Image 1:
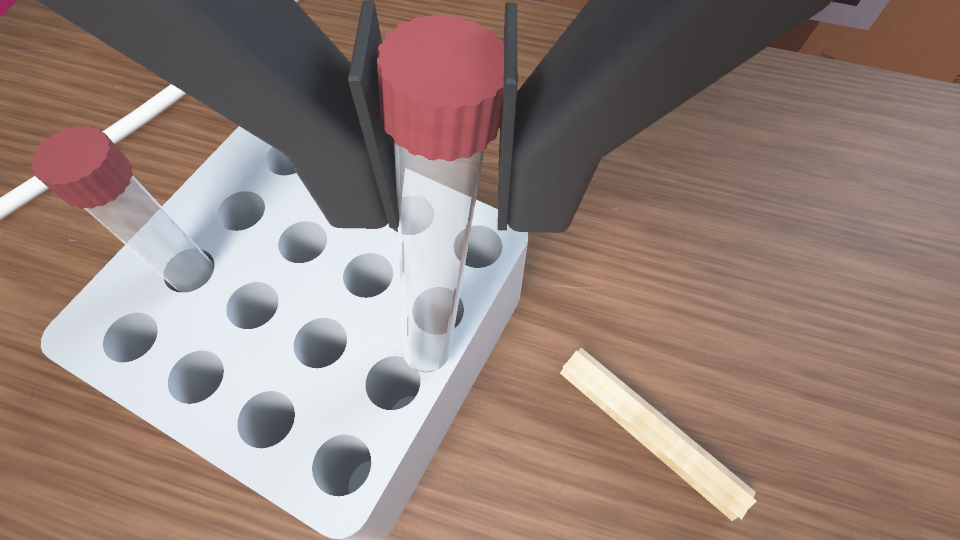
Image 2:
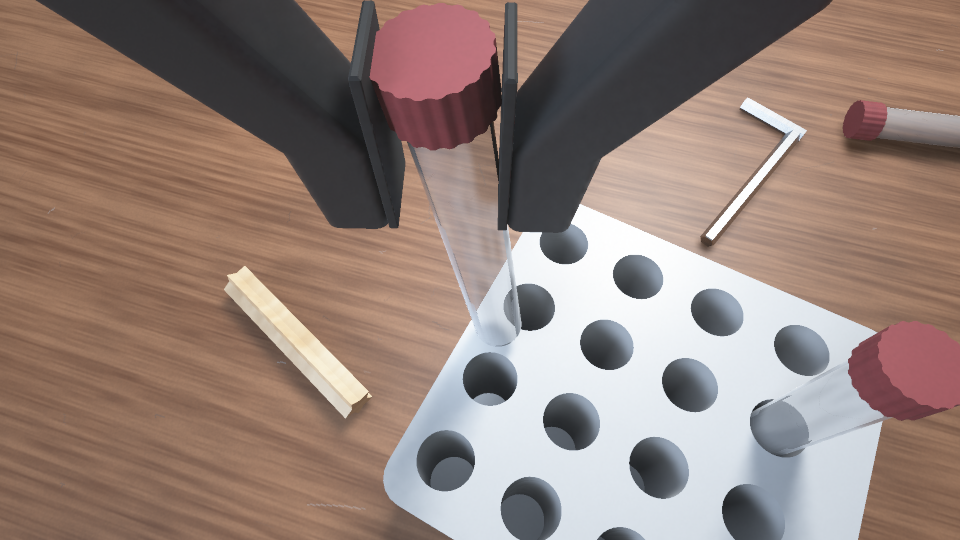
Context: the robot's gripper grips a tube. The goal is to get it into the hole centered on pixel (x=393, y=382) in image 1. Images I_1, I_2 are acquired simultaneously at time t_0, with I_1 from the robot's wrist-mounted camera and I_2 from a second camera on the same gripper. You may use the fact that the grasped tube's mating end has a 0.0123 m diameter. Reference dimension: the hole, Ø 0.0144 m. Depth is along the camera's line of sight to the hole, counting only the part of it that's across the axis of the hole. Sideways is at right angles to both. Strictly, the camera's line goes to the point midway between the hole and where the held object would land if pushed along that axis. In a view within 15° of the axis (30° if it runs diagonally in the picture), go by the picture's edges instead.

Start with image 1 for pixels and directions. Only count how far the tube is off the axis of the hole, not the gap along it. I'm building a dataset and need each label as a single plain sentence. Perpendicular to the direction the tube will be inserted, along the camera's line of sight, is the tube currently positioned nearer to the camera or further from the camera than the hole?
It is positioned further from the camera.
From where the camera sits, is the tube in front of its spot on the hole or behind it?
behind
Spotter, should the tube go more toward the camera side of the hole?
Yes
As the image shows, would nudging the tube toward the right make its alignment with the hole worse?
Yes
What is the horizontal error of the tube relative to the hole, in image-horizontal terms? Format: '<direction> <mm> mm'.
right 10.9 mm
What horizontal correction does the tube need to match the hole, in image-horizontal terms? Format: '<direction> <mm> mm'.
left 10.9 mm
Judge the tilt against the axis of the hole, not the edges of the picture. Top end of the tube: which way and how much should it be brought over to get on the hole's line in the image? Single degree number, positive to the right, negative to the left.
-6°
